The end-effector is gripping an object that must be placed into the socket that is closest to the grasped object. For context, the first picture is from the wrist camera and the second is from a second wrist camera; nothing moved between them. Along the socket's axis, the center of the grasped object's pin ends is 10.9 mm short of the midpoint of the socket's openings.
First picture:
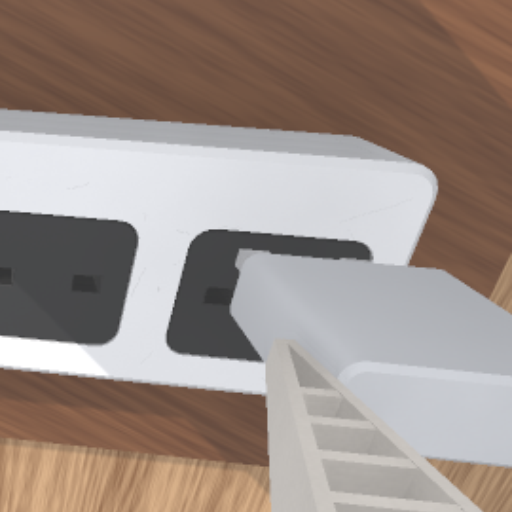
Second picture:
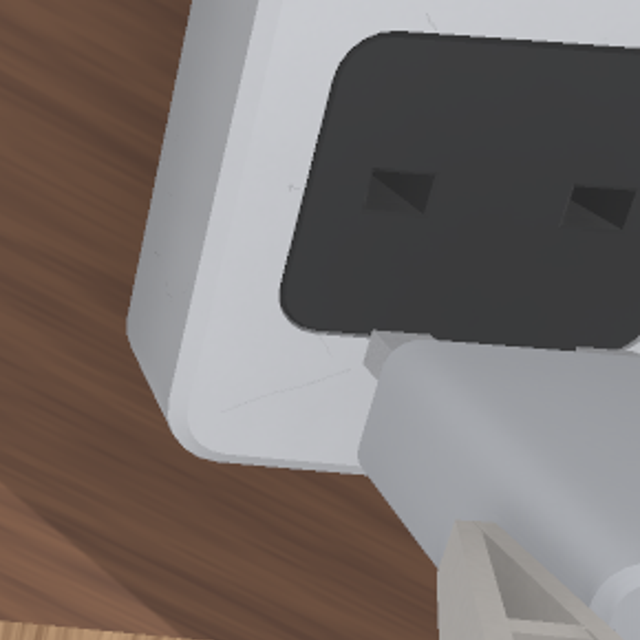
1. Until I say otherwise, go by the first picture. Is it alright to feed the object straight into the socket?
No. Move the object 0.9 mm left and 14.5 mm down in the image. Then guide it straight in.

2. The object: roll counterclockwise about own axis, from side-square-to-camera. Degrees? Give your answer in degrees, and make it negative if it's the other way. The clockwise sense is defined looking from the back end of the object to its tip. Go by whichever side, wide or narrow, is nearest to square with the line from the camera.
35

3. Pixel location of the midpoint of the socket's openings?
(264, 301)

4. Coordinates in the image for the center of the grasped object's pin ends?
(300, 262)

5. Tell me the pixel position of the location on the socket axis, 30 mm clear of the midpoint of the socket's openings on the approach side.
(313, 358)

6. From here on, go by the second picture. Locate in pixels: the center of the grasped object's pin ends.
(495, 356)

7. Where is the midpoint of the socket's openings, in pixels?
(499, 201)

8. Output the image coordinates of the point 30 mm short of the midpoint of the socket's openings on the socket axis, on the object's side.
(625, 283)

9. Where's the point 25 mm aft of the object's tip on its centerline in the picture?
(601, 449)

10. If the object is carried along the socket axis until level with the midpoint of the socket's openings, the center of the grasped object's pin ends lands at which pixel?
(459, 323)

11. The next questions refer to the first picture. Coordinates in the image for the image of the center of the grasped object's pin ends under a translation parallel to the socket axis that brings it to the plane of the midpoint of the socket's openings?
(283, 245)
